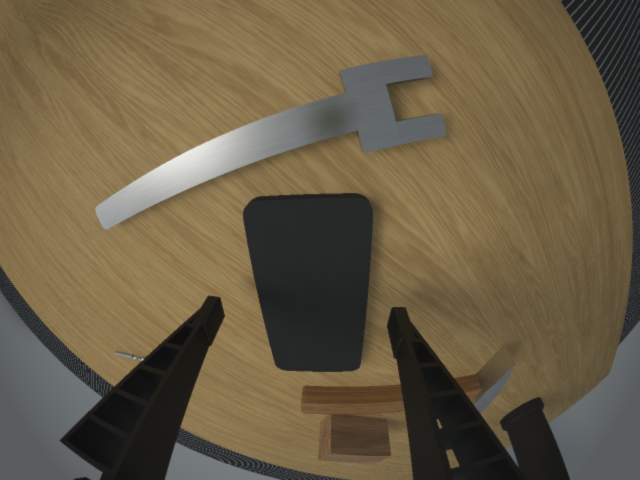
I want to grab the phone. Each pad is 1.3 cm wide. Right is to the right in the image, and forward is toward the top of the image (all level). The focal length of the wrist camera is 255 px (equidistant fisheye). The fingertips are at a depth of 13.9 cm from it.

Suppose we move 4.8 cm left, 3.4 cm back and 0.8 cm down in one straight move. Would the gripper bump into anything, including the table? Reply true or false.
false

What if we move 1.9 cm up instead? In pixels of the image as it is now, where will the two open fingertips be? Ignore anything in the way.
(212, 329) and (394, 341)
